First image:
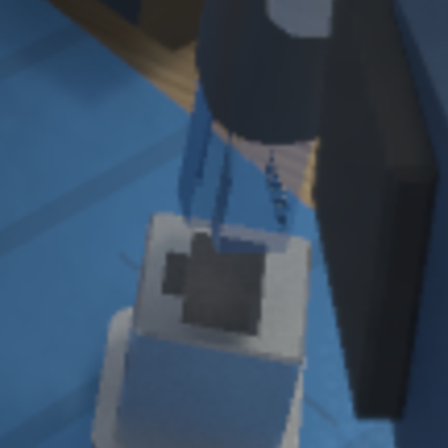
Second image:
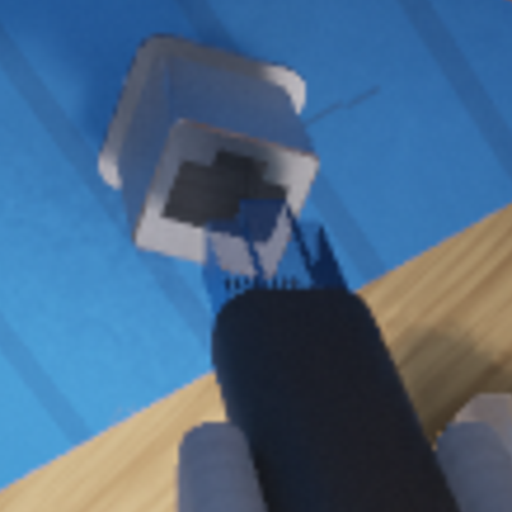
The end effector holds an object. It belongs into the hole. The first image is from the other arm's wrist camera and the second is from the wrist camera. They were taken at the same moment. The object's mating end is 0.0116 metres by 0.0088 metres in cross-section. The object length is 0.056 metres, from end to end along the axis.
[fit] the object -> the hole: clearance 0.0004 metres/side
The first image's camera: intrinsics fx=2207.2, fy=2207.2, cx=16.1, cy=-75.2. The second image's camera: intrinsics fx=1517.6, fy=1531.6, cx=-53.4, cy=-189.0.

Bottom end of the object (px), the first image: x=238, y=210
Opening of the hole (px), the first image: x=225, y=282
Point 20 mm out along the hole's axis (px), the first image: x=258, y=127
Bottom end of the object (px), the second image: x=260, y=246
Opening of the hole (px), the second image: x=225, y=202
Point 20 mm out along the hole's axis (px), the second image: x=262, y=316
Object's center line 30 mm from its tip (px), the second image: x=330, y=448
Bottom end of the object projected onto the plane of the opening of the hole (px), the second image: x=246, y=208
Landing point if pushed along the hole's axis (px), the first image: x=226, y=264
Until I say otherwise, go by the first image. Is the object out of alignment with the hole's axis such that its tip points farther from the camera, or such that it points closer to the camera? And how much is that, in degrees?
0°
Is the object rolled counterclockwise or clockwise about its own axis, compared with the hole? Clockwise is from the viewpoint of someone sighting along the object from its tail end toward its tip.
Counterclockwise
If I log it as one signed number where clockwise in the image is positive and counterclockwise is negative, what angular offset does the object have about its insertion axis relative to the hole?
-16°
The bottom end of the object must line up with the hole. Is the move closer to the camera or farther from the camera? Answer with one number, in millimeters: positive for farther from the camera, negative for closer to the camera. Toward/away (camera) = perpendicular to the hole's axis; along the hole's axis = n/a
-2
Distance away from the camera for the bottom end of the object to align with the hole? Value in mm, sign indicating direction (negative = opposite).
-2
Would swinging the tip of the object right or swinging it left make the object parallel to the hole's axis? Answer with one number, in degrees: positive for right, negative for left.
0
